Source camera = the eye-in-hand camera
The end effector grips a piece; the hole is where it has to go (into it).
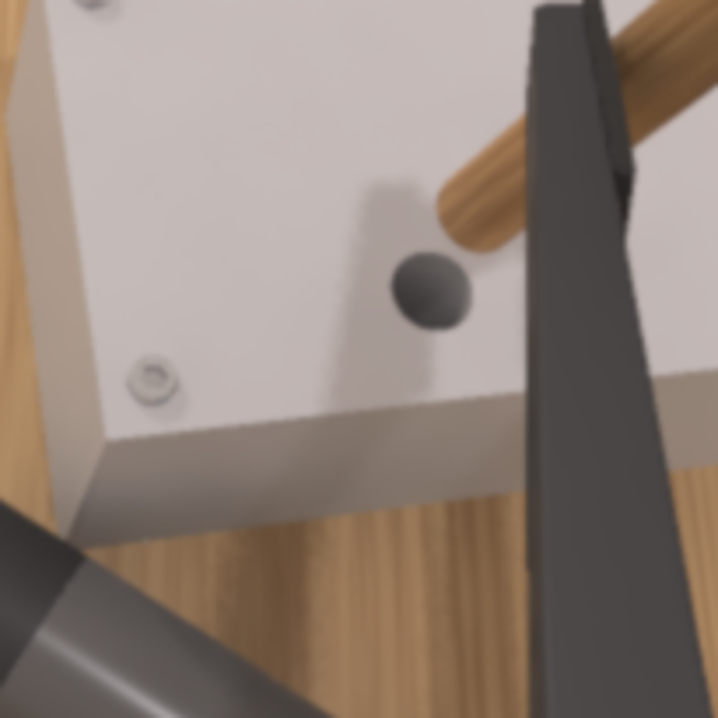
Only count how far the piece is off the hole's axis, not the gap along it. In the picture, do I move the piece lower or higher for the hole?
Move it lower in the picture.
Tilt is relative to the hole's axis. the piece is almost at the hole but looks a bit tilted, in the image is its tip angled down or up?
its tip is angled up.
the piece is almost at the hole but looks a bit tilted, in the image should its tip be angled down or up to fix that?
its tip should be angled down.
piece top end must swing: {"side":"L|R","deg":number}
{"side":"L","deg":7}
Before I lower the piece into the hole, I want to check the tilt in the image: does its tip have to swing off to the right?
Yes
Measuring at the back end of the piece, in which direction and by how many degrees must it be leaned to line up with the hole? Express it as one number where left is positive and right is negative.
+7°
